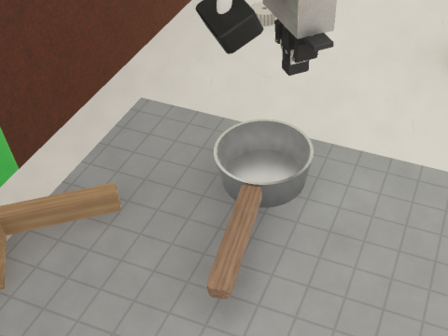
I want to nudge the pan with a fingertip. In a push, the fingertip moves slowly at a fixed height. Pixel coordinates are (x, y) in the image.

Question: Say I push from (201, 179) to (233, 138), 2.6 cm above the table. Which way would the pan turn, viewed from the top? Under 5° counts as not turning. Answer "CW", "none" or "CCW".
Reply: CW
